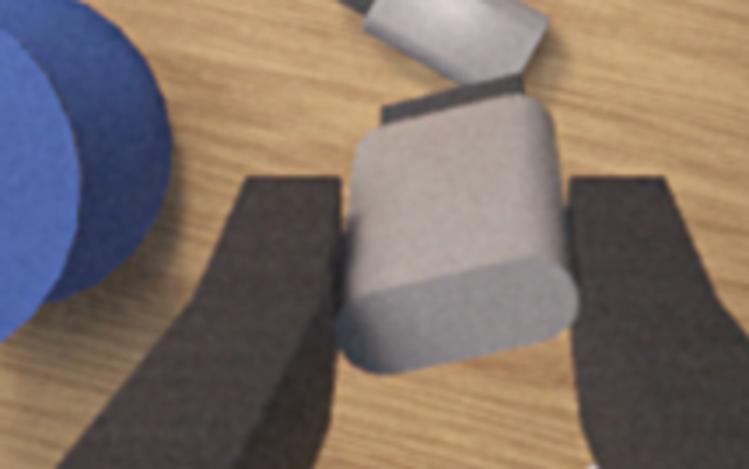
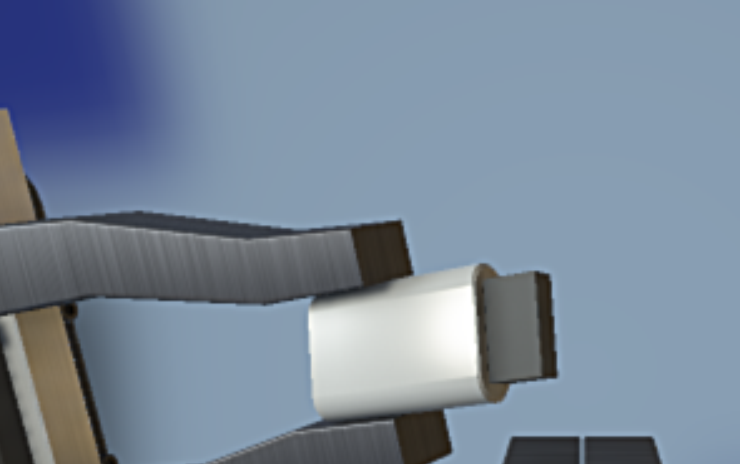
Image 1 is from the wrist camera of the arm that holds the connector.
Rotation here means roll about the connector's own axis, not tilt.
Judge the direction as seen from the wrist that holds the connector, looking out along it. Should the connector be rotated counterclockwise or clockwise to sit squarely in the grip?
Clockwise

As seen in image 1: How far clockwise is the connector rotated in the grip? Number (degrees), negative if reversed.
-15

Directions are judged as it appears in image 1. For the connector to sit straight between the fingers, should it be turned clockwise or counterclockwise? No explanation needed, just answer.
Clockwise
